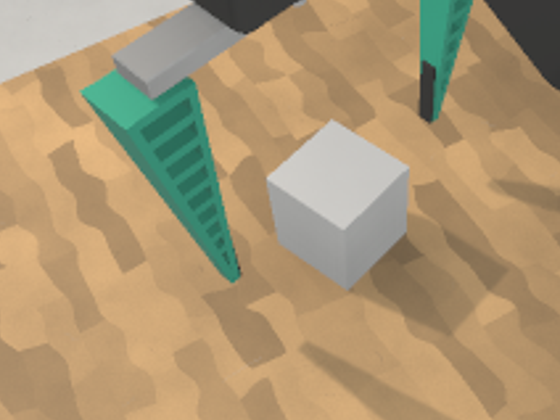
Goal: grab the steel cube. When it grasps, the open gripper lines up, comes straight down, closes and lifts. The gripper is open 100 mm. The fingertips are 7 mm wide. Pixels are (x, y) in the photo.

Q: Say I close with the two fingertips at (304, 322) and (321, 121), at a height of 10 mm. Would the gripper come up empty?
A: Yes.
